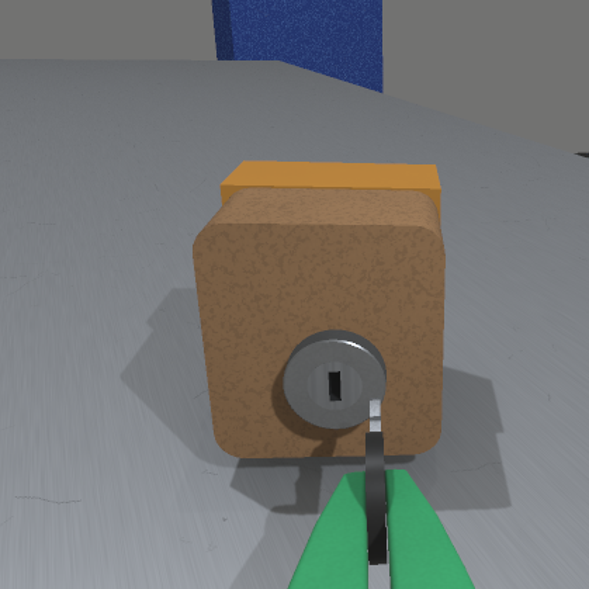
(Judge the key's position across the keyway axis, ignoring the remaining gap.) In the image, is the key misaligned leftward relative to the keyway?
No

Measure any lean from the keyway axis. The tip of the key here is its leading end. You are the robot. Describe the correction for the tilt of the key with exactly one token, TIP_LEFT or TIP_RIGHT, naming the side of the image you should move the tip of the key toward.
TIP_RIGHT

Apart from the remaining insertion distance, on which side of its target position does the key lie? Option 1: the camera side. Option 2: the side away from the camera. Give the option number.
1

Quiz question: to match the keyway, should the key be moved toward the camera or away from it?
Away from it

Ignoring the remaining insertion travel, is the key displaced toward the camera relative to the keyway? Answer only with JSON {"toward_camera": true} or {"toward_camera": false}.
{"toward_camera": true}
